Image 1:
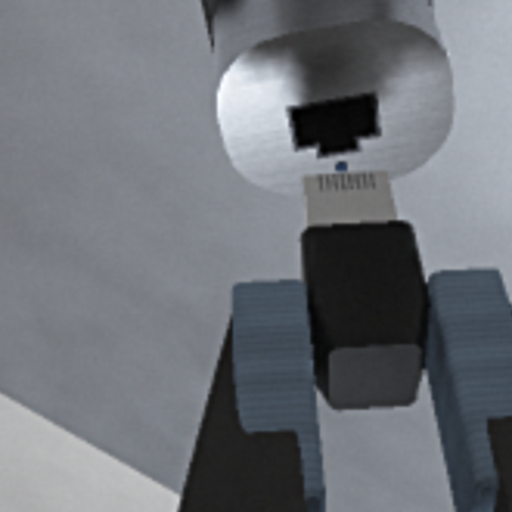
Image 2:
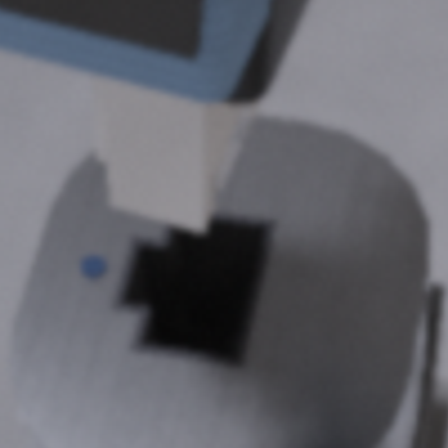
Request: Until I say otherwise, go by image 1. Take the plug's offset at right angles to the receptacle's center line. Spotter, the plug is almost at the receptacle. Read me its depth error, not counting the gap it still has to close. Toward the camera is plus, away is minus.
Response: -1 mm
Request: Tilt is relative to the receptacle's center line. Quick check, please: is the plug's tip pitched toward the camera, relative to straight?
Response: No
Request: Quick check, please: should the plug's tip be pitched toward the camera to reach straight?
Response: Yes
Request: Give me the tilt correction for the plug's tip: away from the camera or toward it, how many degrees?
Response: Toward the camera, 3°
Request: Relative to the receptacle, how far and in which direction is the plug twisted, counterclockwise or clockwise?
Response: It's twisted 7° clockwise.
